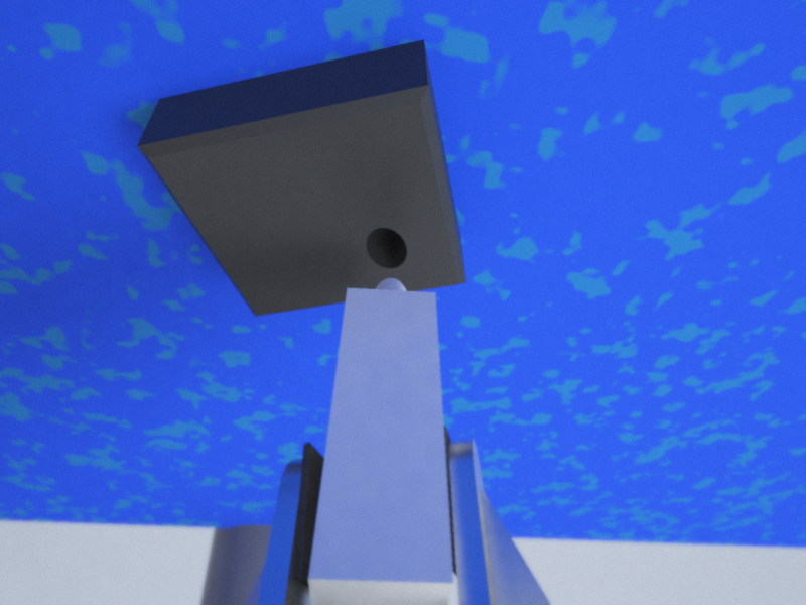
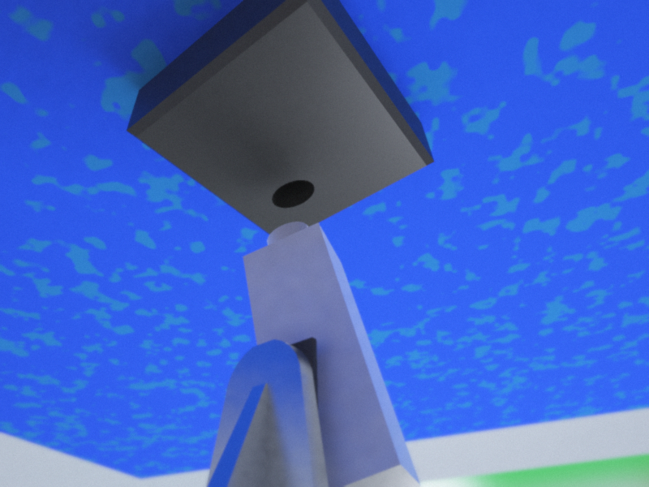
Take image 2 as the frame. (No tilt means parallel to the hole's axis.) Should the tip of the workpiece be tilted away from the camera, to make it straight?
No
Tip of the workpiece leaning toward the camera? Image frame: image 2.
No
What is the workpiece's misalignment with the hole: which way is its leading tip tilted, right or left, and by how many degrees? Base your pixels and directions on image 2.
Left, 9 degrees
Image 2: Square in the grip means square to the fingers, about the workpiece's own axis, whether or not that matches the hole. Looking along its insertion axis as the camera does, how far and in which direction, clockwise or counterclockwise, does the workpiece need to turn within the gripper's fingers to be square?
It needs to turn 16° counterclockwise in the fingers.
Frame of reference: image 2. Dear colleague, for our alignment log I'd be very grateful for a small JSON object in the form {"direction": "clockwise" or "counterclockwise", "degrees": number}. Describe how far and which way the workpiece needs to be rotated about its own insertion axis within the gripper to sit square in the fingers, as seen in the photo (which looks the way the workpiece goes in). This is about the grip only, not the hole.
{"direction": "counterclockwise", "degrees": 16}
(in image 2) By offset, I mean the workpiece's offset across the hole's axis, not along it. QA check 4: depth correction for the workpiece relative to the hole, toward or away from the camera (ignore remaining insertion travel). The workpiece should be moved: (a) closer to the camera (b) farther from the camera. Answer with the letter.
a
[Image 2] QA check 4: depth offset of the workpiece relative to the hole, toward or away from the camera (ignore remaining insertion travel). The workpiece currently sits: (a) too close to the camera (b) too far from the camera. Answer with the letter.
b
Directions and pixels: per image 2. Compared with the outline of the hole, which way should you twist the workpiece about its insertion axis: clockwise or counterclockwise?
Twist it counterclockwise.
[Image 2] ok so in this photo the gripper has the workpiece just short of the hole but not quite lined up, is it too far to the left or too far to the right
too far to the left
